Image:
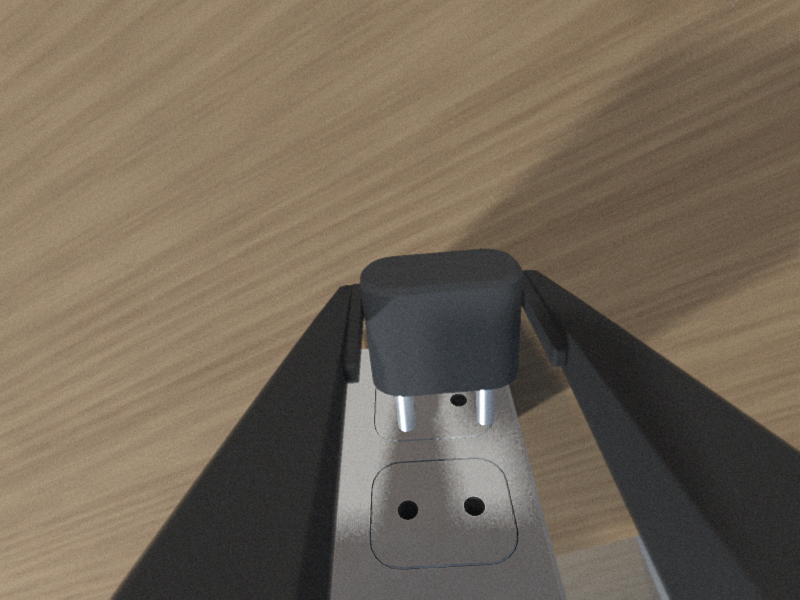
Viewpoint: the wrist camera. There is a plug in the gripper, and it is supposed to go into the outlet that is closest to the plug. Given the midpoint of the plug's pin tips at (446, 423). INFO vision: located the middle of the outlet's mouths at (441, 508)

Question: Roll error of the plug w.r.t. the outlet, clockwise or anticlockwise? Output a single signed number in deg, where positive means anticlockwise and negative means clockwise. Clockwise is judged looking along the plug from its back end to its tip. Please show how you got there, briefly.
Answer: Across its tip, its midline runs from (398, 427) to (493, 419)
Matched to the outlet, that would run from (398, 426) to (494, 420)
So it's rolled about 1° anticlockwise
Answer: +1
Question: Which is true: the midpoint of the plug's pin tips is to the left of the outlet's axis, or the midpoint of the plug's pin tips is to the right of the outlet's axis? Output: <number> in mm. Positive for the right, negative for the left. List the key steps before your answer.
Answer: Tip at (446, 423), outlet at (441, 508)
Gap along the axis ≈ 35.9 mm
Pushed straight in, it lands at (449, 505)
Its miss has a component of 8.4 px to the right
Scale that way ≈ 3.5 px/mm
Offset = 8.4 / 3.5 = 2.4 mm
Answer: +2.4
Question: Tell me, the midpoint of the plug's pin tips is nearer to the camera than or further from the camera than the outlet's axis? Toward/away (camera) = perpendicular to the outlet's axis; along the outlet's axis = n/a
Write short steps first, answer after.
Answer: Tip at (446, 423), outlet at (441, 508)
Gap along the axis ≈ 35.9 mm
Pushed straight in, it lands at (449, 505)
Its miss has a component of 2.5 px further from the camera
Scale that way ≈ 3.27 px/mm
Offset = 2.5 / 3.27 = 0.8 mm
Answer: further
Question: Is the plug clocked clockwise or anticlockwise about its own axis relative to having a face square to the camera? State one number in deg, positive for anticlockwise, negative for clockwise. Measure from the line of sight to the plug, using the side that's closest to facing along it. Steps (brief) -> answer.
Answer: Across its tip, its midline runs from (398, 427) to (493, 419)
Square to the camera, that would run from (399, 424) to (494, 422)
So it's rolled about 5° anticlockwise
Answer: +5
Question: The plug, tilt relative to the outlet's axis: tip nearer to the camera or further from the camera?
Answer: nearer
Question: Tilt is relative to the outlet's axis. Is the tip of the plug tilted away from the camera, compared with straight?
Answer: No
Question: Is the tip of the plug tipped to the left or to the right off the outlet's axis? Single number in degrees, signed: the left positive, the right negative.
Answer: 0
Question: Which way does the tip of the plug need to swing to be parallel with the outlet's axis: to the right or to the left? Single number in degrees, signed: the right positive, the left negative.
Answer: 0
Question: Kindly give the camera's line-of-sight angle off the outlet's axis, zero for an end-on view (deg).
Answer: 31
